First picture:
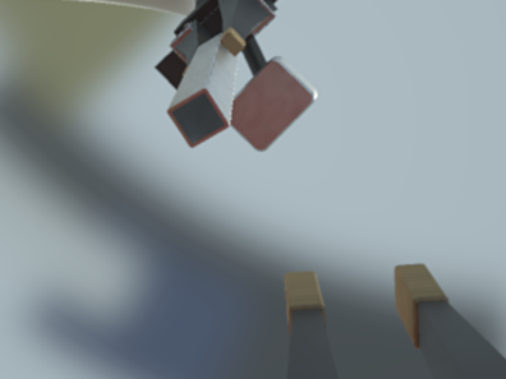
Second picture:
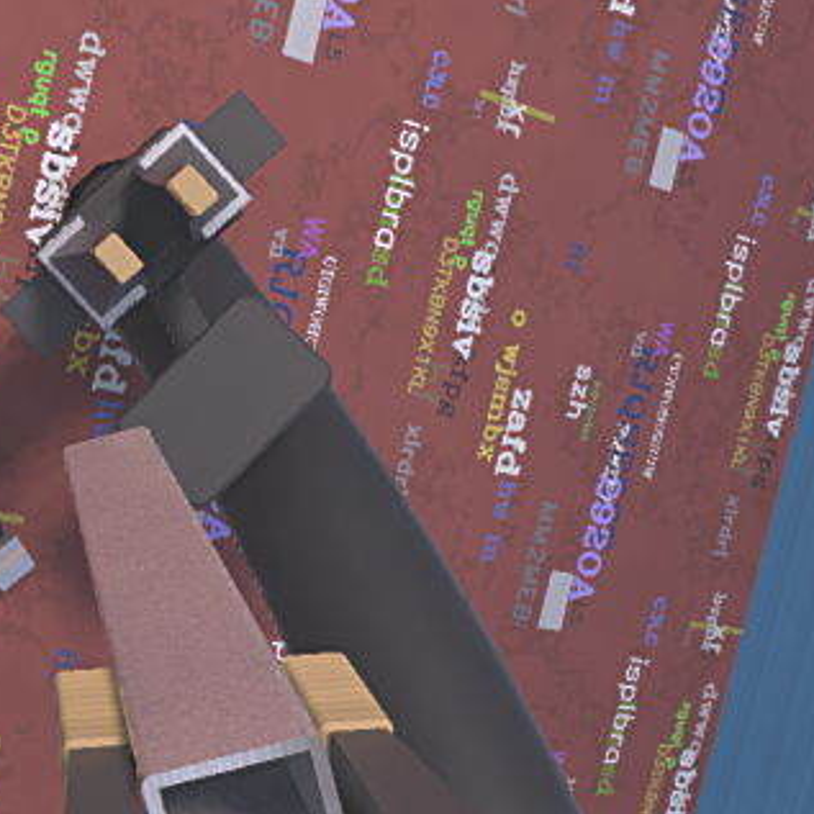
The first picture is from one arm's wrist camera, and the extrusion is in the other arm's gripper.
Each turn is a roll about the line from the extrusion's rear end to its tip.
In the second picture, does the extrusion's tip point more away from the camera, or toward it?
away
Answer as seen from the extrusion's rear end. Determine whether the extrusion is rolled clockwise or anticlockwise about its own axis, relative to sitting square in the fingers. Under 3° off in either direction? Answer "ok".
anticlockwise
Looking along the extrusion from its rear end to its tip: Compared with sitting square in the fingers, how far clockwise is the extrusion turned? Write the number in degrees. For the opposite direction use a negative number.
-12
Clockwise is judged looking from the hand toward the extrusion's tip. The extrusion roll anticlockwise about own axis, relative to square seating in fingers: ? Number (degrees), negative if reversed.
12
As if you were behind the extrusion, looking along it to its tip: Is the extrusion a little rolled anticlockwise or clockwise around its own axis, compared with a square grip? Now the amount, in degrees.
anticlockwise, 12°
